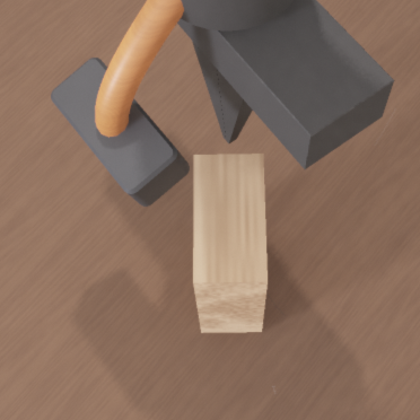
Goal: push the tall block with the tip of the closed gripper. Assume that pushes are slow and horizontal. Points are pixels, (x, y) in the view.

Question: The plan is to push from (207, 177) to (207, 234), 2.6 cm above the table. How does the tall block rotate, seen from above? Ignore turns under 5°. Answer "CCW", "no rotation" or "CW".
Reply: CCW
